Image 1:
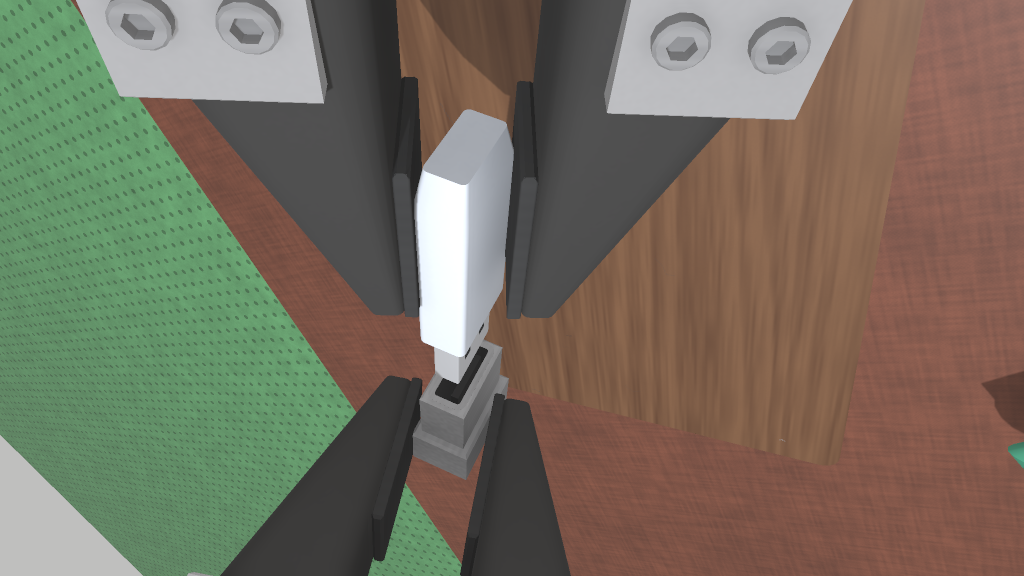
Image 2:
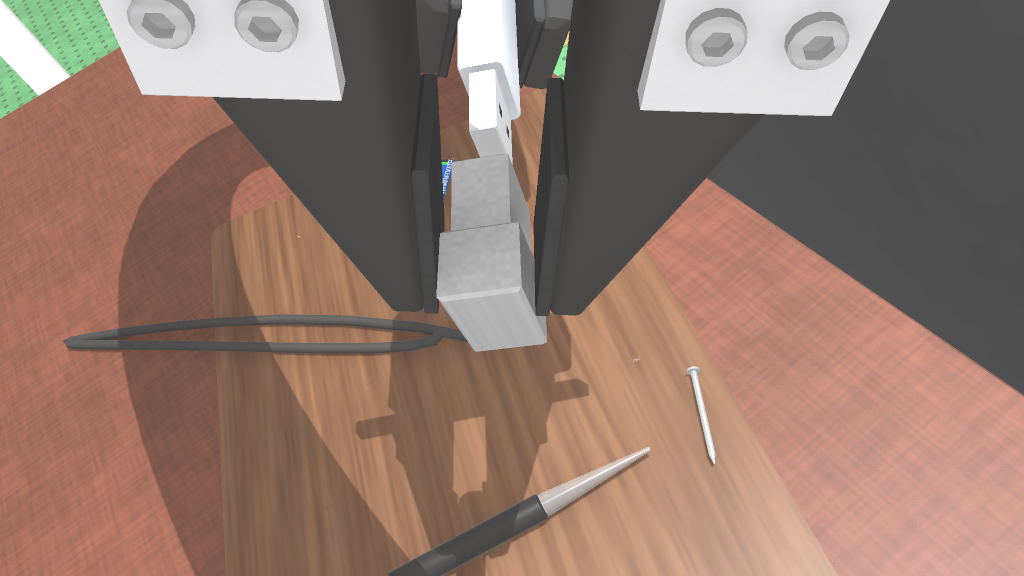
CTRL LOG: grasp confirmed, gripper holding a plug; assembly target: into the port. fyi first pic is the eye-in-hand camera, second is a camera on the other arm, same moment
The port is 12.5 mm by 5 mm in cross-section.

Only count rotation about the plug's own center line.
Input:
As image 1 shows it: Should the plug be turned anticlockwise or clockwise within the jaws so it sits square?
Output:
Anticlockwise
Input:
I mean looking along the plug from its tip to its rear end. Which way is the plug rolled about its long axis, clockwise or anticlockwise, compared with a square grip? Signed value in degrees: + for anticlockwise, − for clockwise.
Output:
25
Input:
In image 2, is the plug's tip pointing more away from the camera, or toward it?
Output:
Toward
